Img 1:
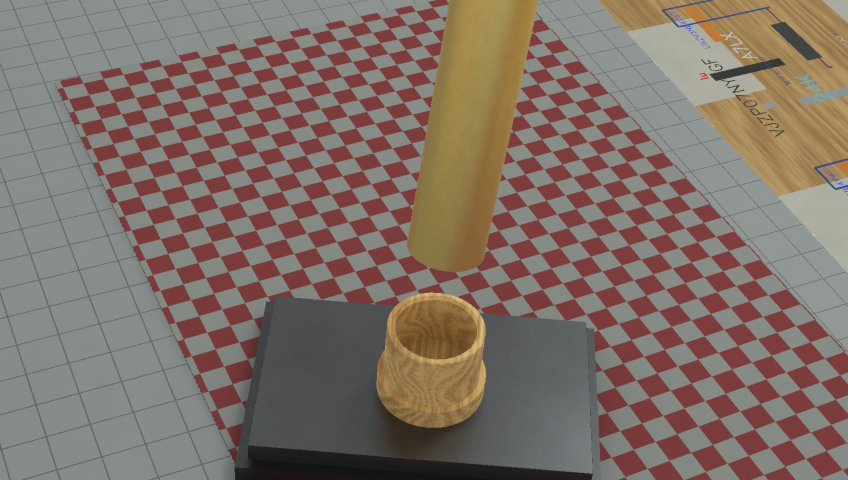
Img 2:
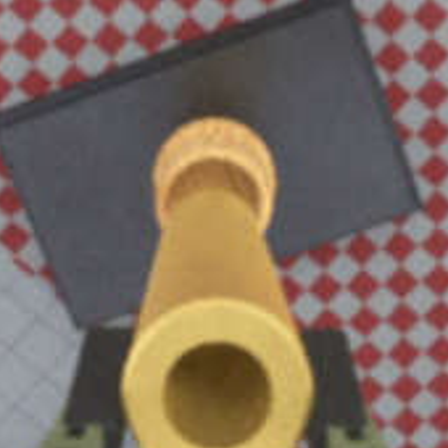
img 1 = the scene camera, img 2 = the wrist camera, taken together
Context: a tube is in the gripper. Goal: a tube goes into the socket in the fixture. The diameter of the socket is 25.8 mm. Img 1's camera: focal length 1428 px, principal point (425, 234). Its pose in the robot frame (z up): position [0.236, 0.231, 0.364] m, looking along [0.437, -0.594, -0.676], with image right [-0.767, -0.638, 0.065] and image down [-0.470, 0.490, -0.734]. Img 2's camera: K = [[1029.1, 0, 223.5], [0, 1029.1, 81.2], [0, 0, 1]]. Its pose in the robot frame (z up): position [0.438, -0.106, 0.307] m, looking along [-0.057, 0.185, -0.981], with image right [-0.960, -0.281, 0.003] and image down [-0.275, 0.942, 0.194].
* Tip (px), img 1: (445, 249)
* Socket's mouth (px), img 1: (436, 326)
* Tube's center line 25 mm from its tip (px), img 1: (459, 178)
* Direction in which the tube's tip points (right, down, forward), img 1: [-0.15, 0.83, 0.54]
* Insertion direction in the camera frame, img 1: [-0.07, 0.73, 0.68]
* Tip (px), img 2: (211, 238)
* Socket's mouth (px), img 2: (213, 205)
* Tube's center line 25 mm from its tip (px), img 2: (212, 257)
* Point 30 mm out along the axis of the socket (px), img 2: (212, 244)
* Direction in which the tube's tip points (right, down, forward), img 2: [-0.02, -0.01, 1.00]
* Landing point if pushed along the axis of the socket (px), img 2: (212, 198)
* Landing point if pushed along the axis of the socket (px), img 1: (438, 322)
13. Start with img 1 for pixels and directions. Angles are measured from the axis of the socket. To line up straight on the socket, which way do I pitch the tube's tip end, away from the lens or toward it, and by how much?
Away from the lens, 9.8°
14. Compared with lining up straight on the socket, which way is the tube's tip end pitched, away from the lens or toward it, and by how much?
Toward the lens, 9.8°
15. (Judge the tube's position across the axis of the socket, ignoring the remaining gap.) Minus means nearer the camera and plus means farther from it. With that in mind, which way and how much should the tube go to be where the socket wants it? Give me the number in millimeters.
-2.0 mm
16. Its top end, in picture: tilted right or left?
right
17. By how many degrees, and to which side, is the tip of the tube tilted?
4.3° to the left
